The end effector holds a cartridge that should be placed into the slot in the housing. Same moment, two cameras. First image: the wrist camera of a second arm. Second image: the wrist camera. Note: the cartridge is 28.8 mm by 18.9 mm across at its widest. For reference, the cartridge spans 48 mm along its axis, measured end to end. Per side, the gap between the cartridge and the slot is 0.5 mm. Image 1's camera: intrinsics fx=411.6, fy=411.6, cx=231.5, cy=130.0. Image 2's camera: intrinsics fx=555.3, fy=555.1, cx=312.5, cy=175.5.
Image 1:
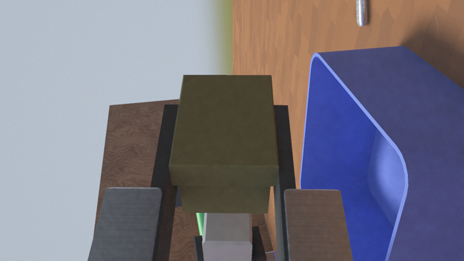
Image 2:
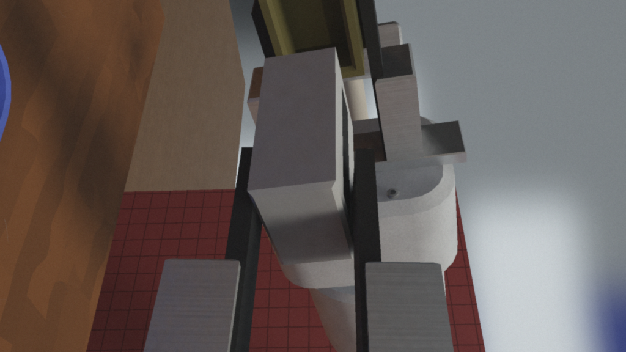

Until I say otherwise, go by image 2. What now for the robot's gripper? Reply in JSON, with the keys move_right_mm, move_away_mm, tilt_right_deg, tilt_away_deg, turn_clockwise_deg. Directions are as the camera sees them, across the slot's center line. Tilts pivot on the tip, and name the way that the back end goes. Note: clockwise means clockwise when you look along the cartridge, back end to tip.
{"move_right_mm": -0.1, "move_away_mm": -0.3, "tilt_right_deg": 0, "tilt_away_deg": 0, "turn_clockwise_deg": 0}

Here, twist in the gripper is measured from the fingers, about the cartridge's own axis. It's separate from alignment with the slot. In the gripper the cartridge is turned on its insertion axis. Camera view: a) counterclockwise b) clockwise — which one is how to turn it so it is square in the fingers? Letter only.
b

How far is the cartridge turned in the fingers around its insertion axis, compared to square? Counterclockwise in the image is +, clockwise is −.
12°

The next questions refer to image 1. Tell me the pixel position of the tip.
[228, 210]

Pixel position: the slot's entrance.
[227, 167]

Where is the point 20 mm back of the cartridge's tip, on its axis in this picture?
[228, 236]

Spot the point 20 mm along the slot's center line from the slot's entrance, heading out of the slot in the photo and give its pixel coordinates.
[227, 200]

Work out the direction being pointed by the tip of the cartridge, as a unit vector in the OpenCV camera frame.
[-0.01, -0.69, -0.72]

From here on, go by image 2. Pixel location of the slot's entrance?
[313, 35]

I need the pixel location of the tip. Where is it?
[311, 92]

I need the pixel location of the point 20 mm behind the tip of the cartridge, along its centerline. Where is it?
[309, 142]

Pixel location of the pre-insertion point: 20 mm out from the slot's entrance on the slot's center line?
[311, 75]

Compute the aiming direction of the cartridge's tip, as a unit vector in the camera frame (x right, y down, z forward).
[0.02, -0.75, 0.66]

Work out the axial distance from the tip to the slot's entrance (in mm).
27

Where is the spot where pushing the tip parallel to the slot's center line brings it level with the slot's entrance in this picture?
[313, 35]

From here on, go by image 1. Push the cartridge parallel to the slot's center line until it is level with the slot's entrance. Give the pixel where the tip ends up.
[226, 168]
